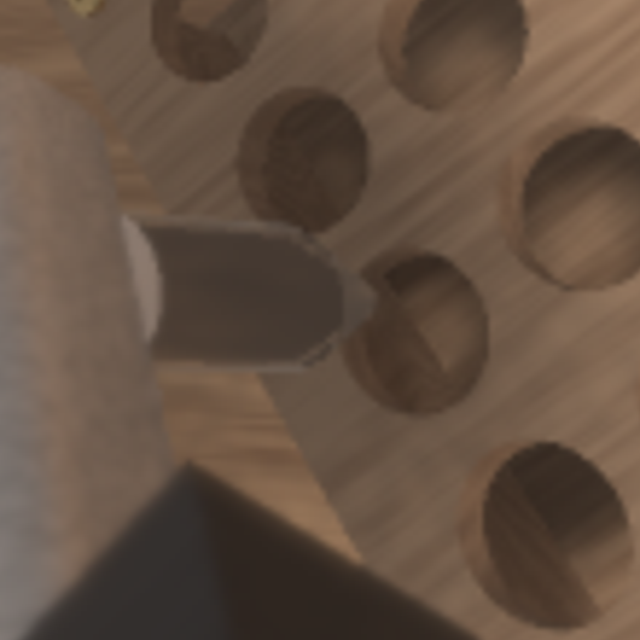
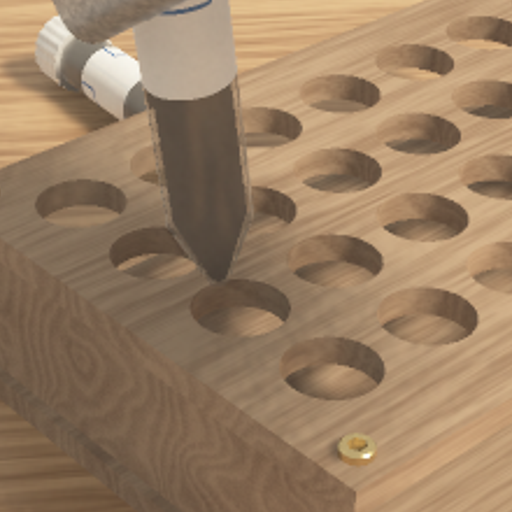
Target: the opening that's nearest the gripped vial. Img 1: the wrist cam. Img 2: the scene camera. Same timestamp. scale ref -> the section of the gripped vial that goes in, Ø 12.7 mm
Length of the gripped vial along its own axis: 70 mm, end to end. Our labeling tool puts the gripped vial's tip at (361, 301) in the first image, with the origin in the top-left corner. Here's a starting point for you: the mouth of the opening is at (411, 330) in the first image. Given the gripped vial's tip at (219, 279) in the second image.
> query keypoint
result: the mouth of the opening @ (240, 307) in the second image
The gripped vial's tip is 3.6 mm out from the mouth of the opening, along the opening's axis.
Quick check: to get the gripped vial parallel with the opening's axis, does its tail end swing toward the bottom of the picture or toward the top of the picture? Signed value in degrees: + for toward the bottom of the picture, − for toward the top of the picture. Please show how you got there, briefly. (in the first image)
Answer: Leading end at (361, 301)
20 mm back along its center line: (220, 295)
If it were straight, that would be at (243, 279)
The difference has a component of 19.3 px toward the bottom of the picture
At about 11.98 px/mm, that's 19.3 / 11.98 = 1.6 mm
Its tail end leans asin(1.6 / 20) = 5° that way, so its leading end points toward the top of the picture
Answer: -5
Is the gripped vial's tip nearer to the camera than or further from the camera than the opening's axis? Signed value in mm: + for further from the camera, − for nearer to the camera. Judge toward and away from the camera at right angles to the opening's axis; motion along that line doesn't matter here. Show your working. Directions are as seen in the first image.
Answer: The first image: leading end at (361, 301), opening at (411, 330)
The second image: leading end at (219, 279), opening at (240, 307)
Let g be the gap along the axis, d the offset away from the first image's camera, and s the offset downward in the first image
s ≈ -1.9 mm
In the first image it looks 4.5 mm out along the axis: 0.46 g + 0.89 d + 0.01 s = 4.5
In the second image it looks 4.0 mm out along the axis: 0.82 g - 0.57 s = 4.0
Solving: g = 3.6 mm, d = 3.2 mm
Answer: 3.2
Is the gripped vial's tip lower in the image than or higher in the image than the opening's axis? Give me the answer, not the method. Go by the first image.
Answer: Higher
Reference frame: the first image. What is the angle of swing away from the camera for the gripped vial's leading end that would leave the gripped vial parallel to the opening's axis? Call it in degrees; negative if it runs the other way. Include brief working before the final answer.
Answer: Leading end at (361, 301)
20 mm back along its center line: (220, 295)
If it were straight, that would be at (243, 279)
The difference has a component of 23.2 px further from the camera
At about 10.13 px/mm, that's 23.2 / 10.13 = 2.3 mm
Its tail end leans asin(2.3 / 20) = 7° that way, so its leading end points nearer to the camera
Answer: 7
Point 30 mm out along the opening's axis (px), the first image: (232, 301)
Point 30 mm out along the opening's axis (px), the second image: (242, 125)
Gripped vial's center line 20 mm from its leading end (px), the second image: (202, 166)
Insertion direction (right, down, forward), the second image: [0.00, 0.75, 0.67]
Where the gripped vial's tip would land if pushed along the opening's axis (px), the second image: (218, 299)
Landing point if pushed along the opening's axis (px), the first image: (381, 304)
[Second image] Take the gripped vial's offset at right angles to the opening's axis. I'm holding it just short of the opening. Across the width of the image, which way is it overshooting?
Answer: To the left.
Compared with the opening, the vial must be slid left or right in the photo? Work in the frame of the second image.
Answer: Right
